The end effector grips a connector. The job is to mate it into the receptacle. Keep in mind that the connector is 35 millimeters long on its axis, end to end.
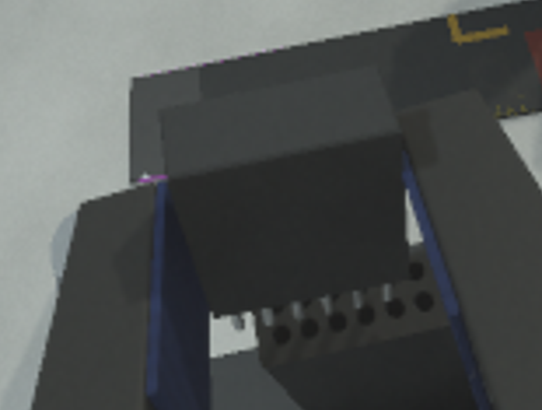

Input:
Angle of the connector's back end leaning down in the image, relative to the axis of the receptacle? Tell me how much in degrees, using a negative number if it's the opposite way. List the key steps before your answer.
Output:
Tip at (310, 296)
30 mm back along its center line: (280, 147)
If it were straight, that would be at (242, 195)
The difference has a component of 45.5 px up in the image
At about 10.04 px/mm, that's 45.5 / 10.04 = 4.5 mm
Its back end leans asin(4.5 / 30) = 9° that way, so its tip points down in the image
So: -9
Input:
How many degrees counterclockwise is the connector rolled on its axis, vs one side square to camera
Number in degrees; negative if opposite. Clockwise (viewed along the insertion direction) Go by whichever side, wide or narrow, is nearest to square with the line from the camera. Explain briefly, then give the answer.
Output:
Across its tip, its midline runs from (237, 311) to (382, 281)
Square to the camera, that would run from (237, 309) to (383, 283)
So it's rolled about 1° counterclockwise
So: +1
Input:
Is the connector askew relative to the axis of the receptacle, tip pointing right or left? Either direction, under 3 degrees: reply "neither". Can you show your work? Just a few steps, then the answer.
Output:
Tip at (310, 296)
30 mm back along its center line: (280, 147)
If it were straight, that would be at (242, 195)
The difference has a component of 39.4 px right
At about 10.18 px/mm, that's 39.4 / 10.18 = 3.9 mm
Its back end leans asin(3.9 / 30) = 7° that way, so its tip points left
So: left
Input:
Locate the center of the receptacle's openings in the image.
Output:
(348, 302)
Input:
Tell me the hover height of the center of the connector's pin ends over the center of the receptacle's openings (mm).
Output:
4.3 mm
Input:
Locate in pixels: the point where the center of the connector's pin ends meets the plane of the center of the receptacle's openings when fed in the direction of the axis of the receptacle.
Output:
(317, 307)
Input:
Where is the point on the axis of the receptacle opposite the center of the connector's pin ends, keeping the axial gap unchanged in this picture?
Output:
(341, 291)
